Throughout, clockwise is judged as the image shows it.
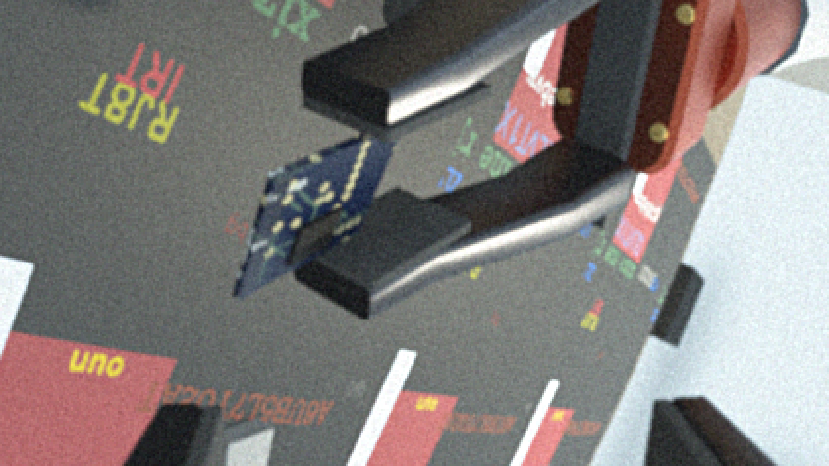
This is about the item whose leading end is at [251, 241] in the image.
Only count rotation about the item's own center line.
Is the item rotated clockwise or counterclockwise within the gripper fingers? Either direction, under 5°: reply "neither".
Clockwise
